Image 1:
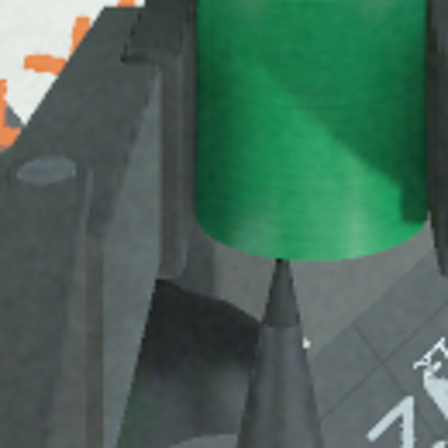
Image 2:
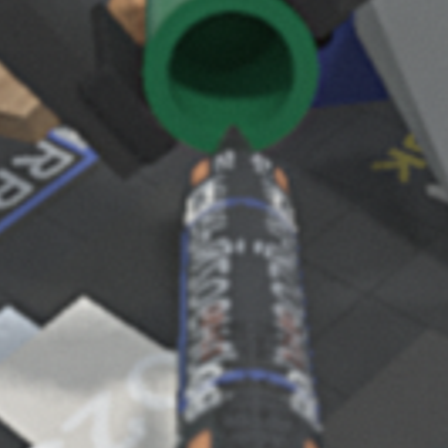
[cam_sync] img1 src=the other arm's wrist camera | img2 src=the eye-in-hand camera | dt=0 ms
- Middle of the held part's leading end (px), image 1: (282, 260)

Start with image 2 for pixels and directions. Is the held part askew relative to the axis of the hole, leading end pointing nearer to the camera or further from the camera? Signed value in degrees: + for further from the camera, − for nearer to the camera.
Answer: +2

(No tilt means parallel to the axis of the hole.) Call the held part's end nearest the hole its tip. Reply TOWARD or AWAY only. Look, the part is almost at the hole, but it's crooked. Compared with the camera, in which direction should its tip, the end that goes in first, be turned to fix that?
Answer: TOWARD
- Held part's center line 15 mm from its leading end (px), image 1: (280, 397)
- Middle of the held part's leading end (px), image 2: (232, 129)

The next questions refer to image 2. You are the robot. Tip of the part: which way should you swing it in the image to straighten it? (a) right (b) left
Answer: b

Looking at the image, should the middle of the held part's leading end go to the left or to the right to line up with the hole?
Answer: Right
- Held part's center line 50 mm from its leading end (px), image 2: (240, 286)

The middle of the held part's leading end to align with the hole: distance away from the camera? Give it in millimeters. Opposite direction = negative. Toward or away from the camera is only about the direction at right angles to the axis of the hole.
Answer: -5.6

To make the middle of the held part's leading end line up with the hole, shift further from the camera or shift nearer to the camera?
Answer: Nearer
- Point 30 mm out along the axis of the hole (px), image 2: (241, 157)
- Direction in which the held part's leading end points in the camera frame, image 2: [-0.02, -0.58, 0.81]
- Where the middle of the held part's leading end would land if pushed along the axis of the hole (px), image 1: (282, 193)
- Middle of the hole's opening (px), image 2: (231, 74)
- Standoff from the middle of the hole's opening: 7.7 mm
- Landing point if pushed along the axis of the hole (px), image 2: (230, 109)
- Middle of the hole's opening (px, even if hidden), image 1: (311, 208)
